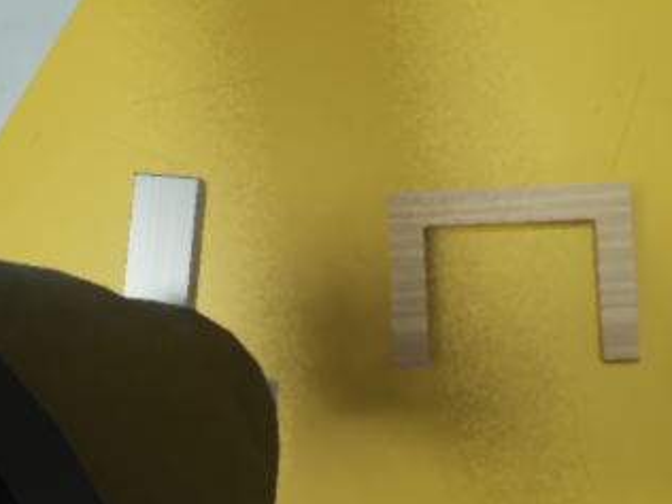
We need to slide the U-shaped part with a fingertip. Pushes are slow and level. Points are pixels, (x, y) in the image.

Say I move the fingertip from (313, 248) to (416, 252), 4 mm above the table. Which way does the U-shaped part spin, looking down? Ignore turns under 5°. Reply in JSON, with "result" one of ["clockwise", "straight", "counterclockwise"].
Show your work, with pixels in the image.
In the image, it goes mostly right.
The center of mass is at (509, 252).
The push's line passes through the center of mass.
Pushing right, through the center of mass, slides it with almost no turn.
Answer: {"result": "straight"}
